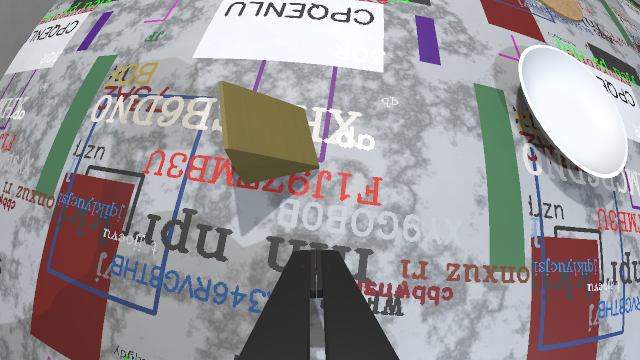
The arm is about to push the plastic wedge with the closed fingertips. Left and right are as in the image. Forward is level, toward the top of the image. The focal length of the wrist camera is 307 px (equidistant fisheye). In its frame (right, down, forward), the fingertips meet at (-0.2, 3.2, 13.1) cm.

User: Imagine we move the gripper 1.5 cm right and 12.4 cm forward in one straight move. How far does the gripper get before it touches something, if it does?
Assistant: All the way

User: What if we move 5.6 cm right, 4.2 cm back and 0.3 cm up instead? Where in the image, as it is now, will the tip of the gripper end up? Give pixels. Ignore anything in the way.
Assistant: (445, 342)

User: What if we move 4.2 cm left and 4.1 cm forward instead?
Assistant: (231, 167)

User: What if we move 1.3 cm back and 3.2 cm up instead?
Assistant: (315, 280)

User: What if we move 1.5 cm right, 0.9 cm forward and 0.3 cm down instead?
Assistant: (348, 235)

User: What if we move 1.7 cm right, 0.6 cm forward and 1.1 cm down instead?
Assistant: (351, 244)
